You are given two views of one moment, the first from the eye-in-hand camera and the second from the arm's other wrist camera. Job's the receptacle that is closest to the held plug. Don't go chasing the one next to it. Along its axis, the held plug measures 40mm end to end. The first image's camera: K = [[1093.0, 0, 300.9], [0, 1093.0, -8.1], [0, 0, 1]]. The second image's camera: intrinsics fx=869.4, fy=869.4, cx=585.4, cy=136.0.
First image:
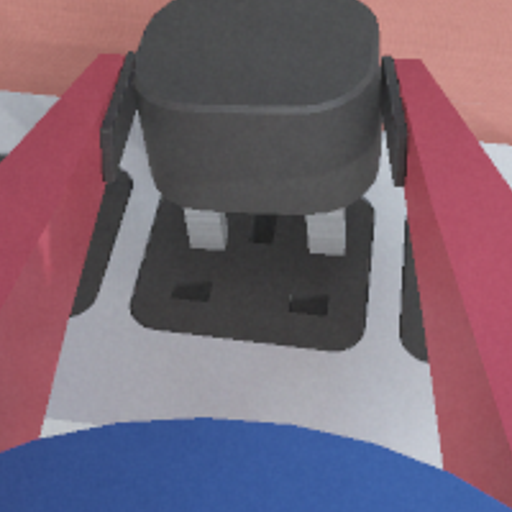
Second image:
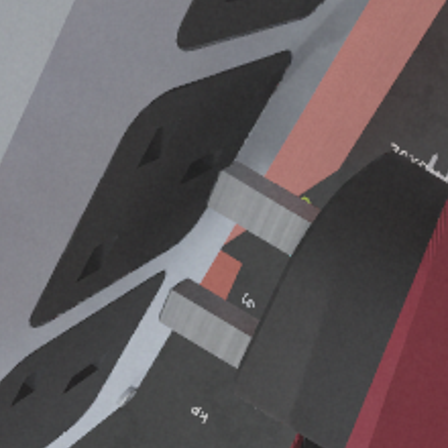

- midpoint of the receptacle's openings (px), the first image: (257, 255)
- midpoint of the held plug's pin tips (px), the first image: (275, 206)
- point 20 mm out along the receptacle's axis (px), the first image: (258, 184)
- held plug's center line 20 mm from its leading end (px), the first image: (266, 129)
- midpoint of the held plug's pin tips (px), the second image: (231, 216)
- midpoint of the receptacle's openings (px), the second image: (171, 180)
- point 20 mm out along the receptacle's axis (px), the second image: (278, 261)
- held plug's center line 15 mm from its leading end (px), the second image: (313, 266)
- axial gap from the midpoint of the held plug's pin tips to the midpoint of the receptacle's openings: 8.9 mm
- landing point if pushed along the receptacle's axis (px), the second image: (185, 182)
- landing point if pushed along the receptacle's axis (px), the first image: (274, 237)
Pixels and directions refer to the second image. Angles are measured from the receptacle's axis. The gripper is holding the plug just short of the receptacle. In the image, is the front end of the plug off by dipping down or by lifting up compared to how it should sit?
down
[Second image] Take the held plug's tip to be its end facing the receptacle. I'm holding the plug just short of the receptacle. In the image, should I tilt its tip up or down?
Up
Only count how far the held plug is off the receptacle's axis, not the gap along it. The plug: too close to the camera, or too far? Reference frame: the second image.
Too far
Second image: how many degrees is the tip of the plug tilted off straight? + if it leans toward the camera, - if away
-2.6°
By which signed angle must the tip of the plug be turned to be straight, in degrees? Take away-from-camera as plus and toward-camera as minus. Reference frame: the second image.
-2.6°
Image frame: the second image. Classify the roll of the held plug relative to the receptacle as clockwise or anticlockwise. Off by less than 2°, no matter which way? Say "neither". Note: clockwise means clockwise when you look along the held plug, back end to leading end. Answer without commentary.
neither
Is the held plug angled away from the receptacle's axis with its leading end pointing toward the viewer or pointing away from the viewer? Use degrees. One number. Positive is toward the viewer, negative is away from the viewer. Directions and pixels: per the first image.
2.2
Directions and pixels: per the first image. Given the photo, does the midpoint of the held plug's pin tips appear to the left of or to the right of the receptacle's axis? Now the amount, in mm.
3.2 mm right
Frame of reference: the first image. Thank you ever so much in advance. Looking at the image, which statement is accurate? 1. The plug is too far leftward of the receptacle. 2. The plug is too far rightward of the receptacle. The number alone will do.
2
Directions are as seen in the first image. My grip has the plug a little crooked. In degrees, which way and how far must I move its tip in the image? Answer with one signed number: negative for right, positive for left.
5.9°
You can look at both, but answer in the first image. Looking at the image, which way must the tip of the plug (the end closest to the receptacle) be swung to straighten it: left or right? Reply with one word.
left
